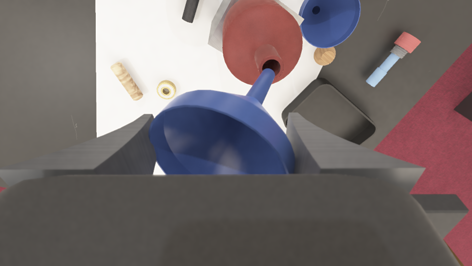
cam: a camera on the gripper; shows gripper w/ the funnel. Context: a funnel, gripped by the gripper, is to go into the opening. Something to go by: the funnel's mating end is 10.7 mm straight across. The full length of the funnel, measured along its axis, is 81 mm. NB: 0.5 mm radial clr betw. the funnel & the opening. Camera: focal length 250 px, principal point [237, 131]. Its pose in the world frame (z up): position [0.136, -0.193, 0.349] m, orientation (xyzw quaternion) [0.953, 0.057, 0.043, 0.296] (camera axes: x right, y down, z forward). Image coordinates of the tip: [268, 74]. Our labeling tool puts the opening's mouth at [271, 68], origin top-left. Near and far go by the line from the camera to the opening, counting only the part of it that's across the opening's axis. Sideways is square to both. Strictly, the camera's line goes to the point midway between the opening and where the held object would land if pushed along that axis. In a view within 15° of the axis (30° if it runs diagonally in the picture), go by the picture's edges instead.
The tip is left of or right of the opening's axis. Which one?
Left
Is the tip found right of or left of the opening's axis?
Left
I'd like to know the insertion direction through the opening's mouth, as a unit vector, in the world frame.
[0.00, 0.00, -1.00]
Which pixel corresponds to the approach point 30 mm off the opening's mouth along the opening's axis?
[280, 88]
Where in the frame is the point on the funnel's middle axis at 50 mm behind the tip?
[241, 122]
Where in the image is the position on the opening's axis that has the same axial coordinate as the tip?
[271, 69]
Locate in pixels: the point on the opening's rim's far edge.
[274, 76]
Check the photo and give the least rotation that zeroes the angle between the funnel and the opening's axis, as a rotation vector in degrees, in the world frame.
[-10, 22, 0]
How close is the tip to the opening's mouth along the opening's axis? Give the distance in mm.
3 mm
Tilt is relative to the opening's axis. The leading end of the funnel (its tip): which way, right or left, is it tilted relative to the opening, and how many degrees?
Right, 24.1°
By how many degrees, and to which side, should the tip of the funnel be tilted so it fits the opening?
24.1° to the left
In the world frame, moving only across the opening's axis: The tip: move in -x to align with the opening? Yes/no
No
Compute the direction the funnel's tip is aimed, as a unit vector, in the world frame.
[0.38, 0.17, -0.91]
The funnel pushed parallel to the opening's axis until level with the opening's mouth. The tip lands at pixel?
[267, 73]
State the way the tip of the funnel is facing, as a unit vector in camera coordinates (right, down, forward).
[0.35, -0.62, 0.70]
